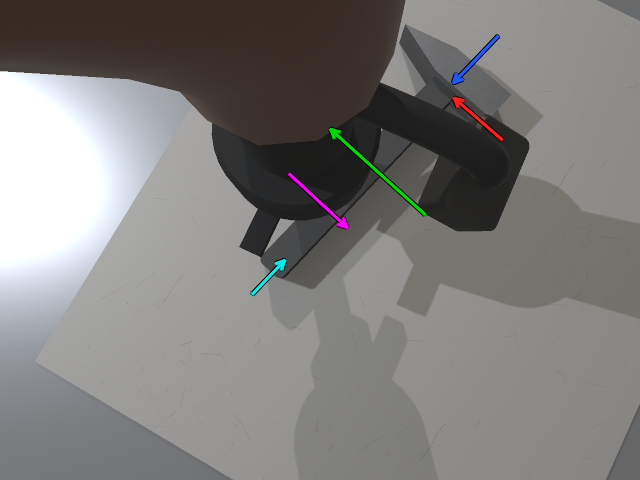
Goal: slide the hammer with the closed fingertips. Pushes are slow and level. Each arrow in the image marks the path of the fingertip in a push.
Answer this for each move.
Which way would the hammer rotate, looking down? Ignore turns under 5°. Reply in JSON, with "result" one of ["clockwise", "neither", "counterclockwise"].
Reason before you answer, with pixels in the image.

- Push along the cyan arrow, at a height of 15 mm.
Center of mass: (445, 92)
Path: (252, 293) to (284, 260)
The line of the push goes through the center of mass.
That leaves almost no lever to turn it.
Answer: {"result": "neither"}
